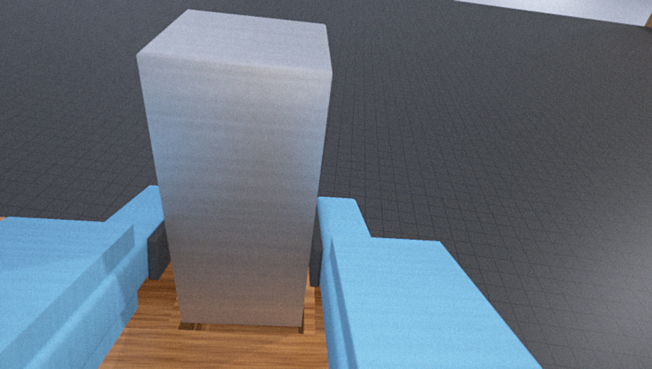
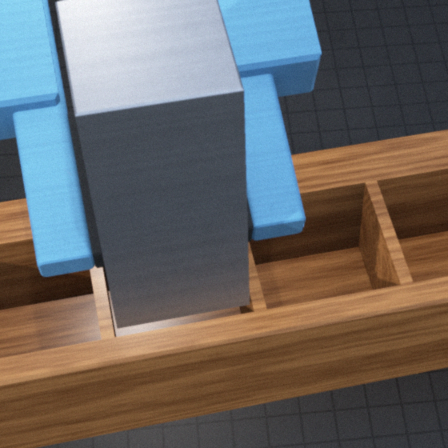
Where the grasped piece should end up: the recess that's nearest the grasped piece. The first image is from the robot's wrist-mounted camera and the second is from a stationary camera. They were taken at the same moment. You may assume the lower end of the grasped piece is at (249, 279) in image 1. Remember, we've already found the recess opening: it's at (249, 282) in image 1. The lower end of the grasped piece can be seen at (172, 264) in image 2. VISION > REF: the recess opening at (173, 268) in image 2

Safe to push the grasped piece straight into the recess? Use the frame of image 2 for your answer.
Yes. It's lined up and straight, so slide it straight in.
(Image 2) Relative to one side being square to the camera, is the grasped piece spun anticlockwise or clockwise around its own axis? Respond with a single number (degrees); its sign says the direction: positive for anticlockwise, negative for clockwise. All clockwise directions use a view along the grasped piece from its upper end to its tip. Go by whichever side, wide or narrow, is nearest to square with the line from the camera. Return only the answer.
+4
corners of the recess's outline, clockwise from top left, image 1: (205, 241), (304, 246), (303, 333), (178, 329)
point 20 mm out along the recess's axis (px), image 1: (249, 233)
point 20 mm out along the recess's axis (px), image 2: (166, 215)
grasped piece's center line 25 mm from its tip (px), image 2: (164, 196)
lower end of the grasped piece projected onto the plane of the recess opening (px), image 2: (173, 268)
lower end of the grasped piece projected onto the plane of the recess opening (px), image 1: (249, 282)
